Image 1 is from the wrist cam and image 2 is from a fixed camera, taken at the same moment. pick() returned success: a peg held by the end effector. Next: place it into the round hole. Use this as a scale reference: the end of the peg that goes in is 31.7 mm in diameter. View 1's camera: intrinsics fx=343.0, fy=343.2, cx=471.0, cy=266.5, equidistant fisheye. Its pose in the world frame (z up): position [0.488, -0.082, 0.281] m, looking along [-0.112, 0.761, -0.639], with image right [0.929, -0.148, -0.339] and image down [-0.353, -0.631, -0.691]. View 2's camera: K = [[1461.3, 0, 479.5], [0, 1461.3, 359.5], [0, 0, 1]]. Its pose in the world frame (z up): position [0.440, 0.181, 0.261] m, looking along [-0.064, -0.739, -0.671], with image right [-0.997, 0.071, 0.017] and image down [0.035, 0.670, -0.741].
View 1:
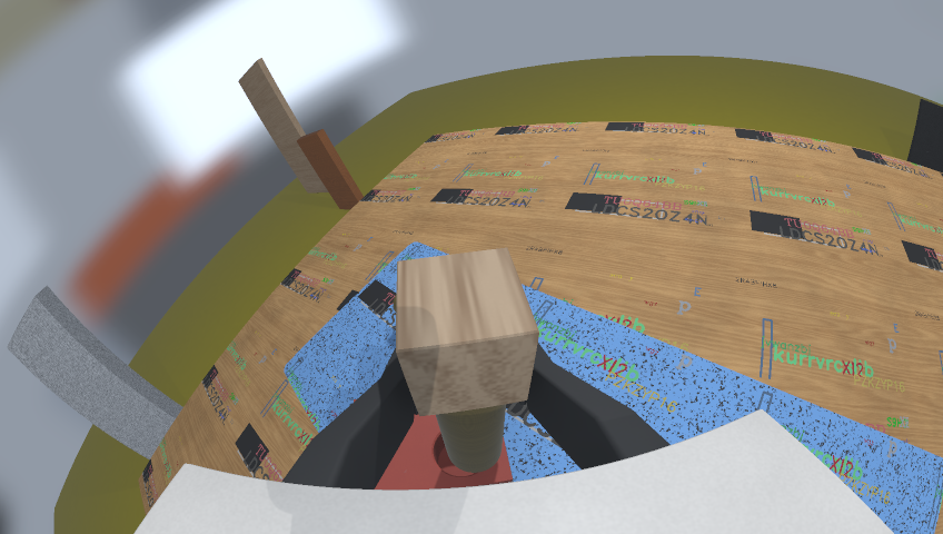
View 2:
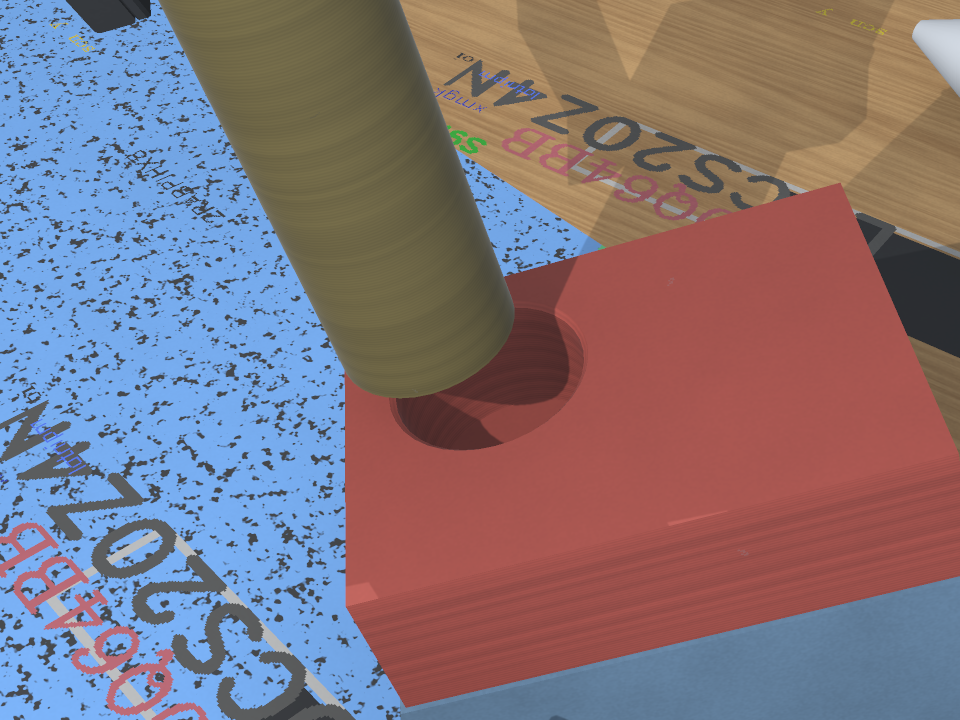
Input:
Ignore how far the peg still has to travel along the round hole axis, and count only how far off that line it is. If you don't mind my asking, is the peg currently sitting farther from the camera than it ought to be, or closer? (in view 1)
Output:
closer
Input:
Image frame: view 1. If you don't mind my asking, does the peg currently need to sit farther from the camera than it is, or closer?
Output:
farther
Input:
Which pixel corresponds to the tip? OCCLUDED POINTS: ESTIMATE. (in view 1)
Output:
(474, 447)
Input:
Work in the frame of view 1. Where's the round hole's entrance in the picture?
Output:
(461, 449)
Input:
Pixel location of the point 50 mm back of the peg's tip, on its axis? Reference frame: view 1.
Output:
(470, 411)
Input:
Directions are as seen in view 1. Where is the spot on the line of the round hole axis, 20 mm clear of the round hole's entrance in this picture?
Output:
(459, 438)
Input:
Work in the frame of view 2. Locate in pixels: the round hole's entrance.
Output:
(487, 371)
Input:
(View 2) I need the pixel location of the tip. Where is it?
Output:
(427, 331)
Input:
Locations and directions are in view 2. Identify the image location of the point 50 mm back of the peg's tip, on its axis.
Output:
(324, 98)
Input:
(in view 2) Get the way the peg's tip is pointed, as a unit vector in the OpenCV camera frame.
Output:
[0.29, 0.70, 0.66]
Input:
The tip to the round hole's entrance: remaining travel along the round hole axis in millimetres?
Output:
9.8 mm
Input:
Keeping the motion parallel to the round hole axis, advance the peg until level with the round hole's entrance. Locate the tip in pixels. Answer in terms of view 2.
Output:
(444, 370)
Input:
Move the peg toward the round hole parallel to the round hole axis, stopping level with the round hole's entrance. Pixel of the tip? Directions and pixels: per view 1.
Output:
(474, 452)
